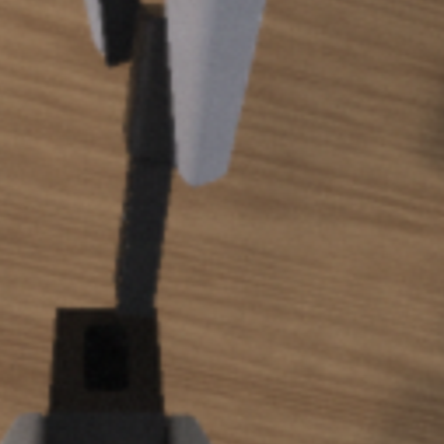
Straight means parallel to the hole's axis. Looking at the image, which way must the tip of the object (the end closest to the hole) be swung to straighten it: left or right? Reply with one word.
right
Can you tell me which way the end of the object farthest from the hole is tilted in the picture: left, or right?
Right
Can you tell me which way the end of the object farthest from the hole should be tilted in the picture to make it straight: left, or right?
Left
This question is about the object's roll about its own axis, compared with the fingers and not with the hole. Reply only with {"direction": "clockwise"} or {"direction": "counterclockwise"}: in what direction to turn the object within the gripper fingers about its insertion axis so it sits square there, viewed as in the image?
{"direction": "counterclockwise"}
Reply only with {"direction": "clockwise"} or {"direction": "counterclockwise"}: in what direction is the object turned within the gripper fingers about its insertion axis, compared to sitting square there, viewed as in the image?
{"direction": "clockwise"}
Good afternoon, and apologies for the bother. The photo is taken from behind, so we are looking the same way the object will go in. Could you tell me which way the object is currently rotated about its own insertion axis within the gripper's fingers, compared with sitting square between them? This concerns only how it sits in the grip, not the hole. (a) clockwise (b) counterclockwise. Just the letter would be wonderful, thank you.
a
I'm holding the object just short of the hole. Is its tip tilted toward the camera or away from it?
Toward the camera.
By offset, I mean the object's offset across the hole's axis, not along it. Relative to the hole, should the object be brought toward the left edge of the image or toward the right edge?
It should be brought toward the left edge.
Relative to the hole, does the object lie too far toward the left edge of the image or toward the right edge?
It lies too far toward the right edge.
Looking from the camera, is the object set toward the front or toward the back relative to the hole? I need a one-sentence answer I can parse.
It is set toward the back.
